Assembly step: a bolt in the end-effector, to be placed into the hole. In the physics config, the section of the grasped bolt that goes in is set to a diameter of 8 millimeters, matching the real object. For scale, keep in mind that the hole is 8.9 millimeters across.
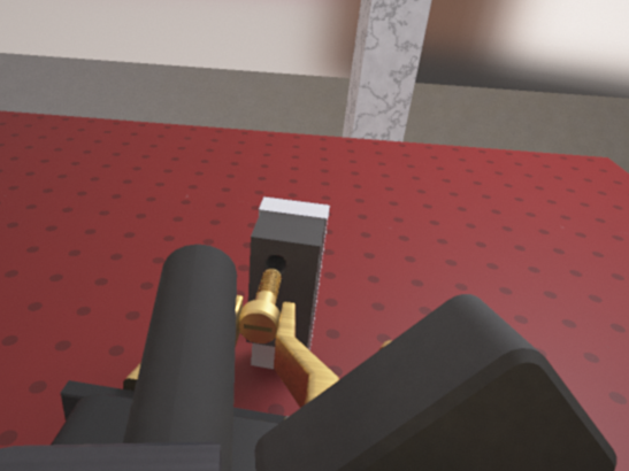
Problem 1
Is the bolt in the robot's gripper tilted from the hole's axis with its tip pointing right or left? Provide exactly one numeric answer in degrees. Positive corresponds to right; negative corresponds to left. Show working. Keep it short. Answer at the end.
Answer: Tip at [272, 276]
30 mm back along its center line: [260, 319]
If it were straight, that would be at [258, 322]
The difference has a component of 1.0 px right
At about 2.7 px/mm, that's 1.0 / 2.7 = 0.4 mm
Its rear end leans asin(0.4 / 30) = 1° that way, so its tip points left
Final answer: -1

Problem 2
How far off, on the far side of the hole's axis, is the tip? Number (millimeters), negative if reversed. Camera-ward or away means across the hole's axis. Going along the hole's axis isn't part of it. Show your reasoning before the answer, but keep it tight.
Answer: Tip at [272, 276], hole at [275, 265]
Gap along the axis ≈ 8.7 mm
Pushed straight in, it lands at [275, 265]
Its miss has a component of 0.4 px to the far side
Scale that way ≈ 1.89 px/mm
Offset = 0.4 / 1.89 = 0.2 mm
Final answer: 0.2

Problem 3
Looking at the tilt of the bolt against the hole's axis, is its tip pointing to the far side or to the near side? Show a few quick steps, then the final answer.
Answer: If it were straight, the bolt would be seen about 36° from end-on
It's seen about 33° from end-on
Its rear end leans 36 - 33 = 3° to the near side, so its tip points to the far side
Final answer: far side
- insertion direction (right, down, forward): [0.18, -0.51, 0.84]
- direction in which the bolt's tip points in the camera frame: [0.15, -0.47, 0.87]
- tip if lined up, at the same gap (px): [272, 276]
